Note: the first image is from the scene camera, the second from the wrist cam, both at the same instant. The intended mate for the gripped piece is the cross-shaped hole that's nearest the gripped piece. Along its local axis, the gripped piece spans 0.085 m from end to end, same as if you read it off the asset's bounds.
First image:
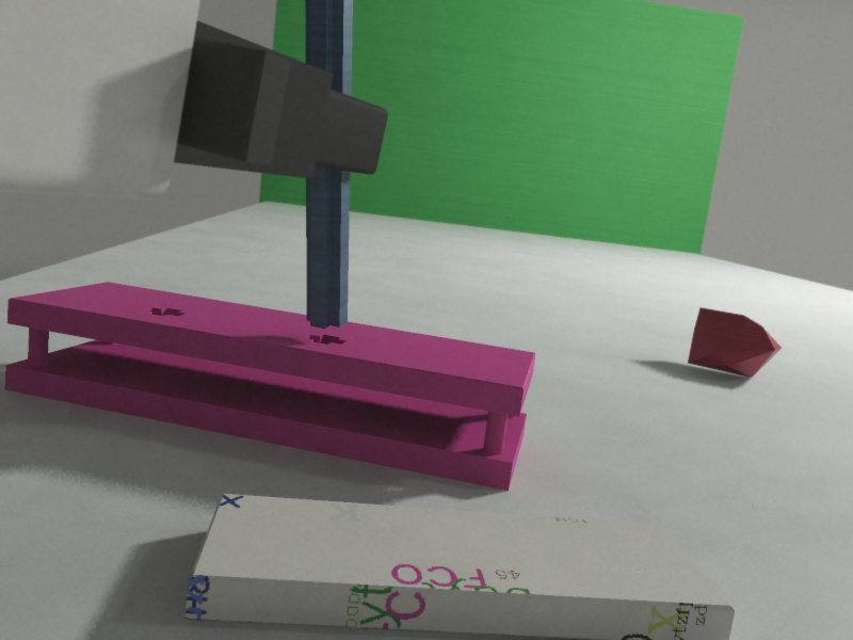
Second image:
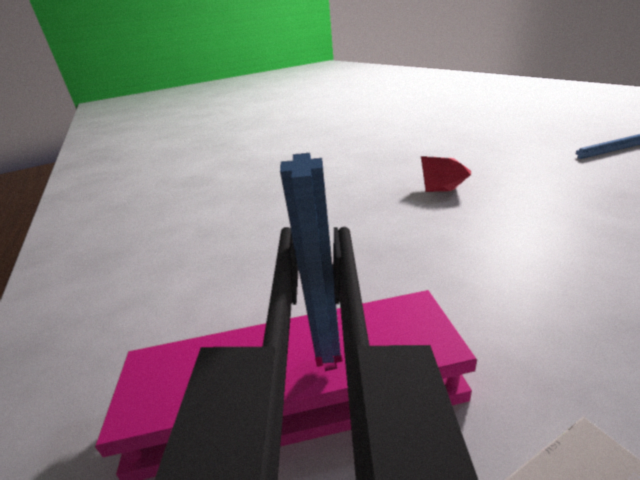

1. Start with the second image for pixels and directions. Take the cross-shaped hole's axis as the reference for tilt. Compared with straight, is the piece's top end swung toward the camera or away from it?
The top end is swung toward the camera.
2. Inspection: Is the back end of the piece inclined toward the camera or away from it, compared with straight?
The back end is inclined 12° toward the camera.
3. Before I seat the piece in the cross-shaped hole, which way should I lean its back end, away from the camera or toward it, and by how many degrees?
Away from the camera, by 12 degrees.
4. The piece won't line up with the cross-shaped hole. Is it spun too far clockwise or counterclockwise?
It's spun 10° too far clockwise.
